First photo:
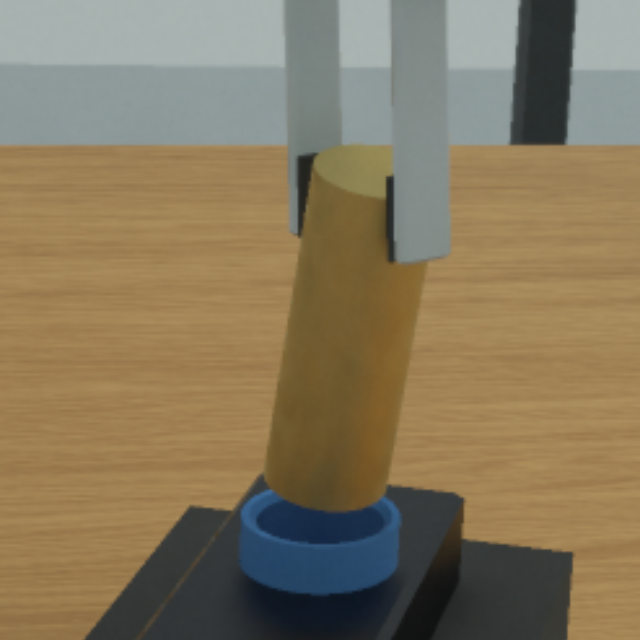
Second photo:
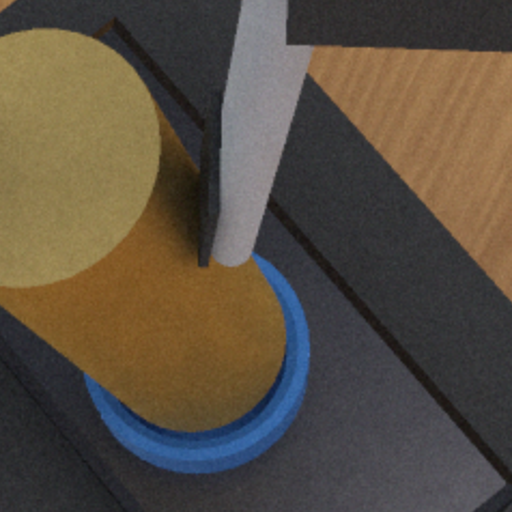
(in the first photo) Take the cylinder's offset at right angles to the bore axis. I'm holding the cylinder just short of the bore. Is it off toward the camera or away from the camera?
It's off away from the camera.

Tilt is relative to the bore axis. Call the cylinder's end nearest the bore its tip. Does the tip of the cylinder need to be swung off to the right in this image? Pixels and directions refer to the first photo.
Yes.

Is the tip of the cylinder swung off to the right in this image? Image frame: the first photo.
No.

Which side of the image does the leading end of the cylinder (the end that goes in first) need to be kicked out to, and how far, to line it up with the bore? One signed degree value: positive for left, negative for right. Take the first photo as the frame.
-6°

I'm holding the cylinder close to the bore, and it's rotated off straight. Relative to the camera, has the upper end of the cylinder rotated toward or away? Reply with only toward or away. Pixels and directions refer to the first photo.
toward

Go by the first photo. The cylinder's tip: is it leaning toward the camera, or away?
away

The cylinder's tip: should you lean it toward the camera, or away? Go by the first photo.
toward
